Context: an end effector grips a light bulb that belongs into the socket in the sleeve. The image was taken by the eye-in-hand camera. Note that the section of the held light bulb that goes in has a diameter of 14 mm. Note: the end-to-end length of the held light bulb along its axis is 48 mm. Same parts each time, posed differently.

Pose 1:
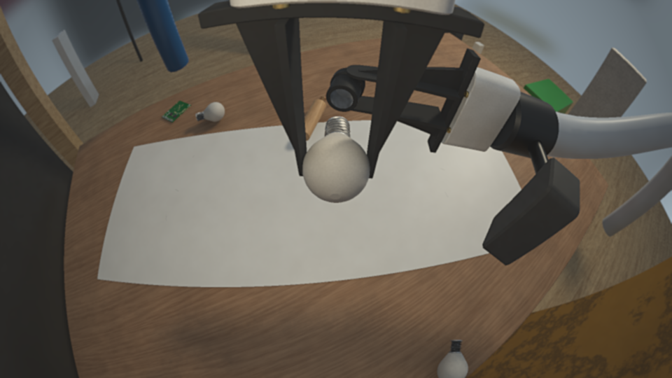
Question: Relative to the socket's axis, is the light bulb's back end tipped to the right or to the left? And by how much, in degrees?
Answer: right, 12.1°

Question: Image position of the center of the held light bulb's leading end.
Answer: [337, 125]

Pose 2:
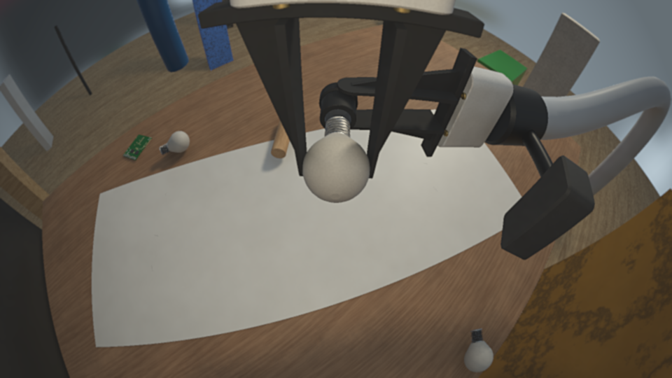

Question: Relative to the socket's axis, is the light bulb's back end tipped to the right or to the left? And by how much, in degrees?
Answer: 0.0°

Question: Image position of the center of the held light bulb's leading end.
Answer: [337, 125]

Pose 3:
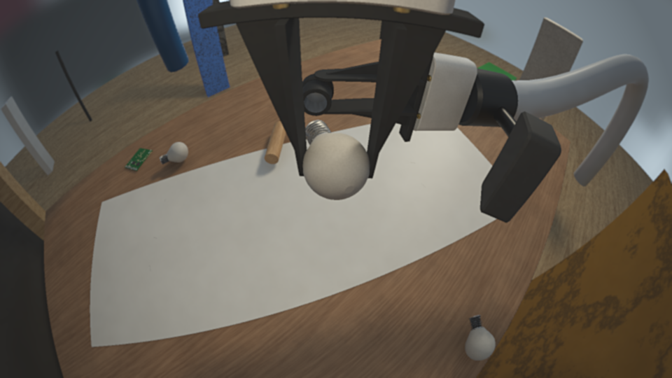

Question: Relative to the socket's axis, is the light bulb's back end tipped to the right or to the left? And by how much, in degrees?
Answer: right, 20.4°

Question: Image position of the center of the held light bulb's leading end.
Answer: [315, 129]

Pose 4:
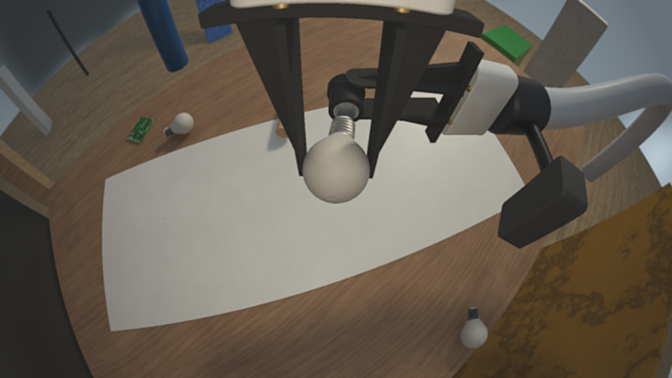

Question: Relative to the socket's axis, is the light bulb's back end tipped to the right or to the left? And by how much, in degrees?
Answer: left, 5.3°

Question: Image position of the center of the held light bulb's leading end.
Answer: [343, 124]

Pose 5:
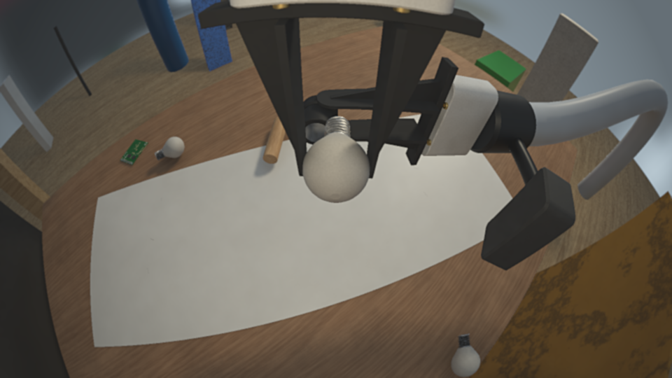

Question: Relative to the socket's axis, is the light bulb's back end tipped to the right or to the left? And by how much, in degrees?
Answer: 0.0°

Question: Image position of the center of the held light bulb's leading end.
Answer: [337, 125]

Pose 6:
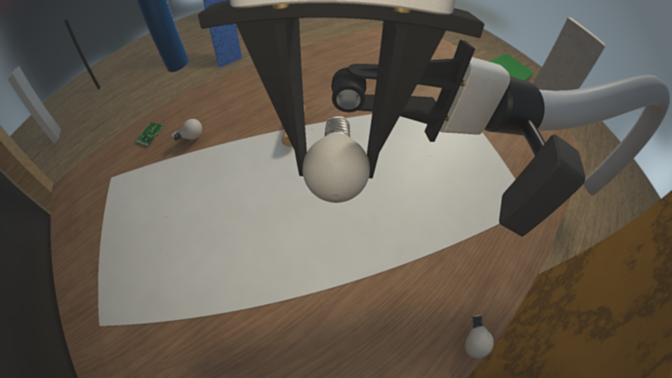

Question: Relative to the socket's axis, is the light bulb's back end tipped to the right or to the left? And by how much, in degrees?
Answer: right, 1.8°

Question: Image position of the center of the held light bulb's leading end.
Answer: [337, 125]

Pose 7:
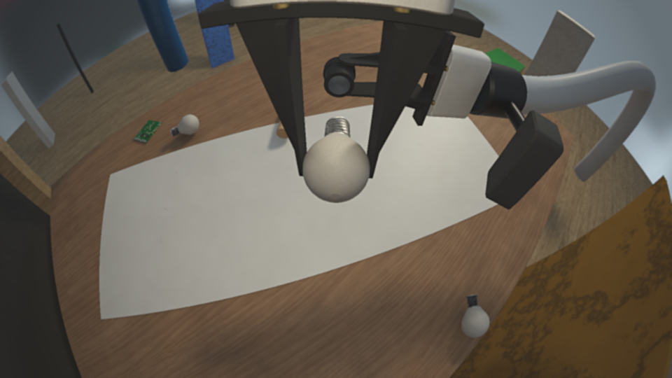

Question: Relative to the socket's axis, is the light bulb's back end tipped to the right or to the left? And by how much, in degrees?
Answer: 0.0°

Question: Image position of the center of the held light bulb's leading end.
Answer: [337, 125]

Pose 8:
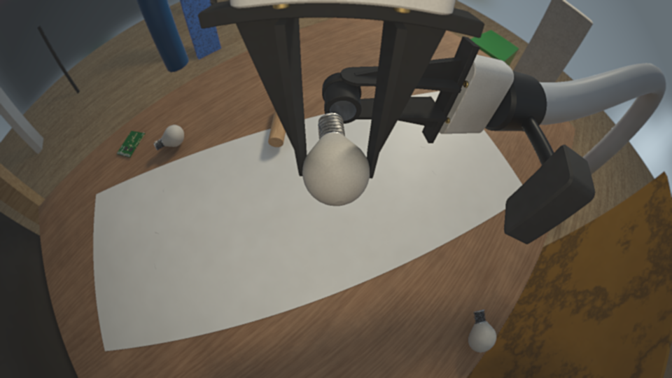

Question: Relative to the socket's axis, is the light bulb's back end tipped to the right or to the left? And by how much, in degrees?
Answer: right, 4.2°

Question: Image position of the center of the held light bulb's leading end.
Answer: [330, 121]
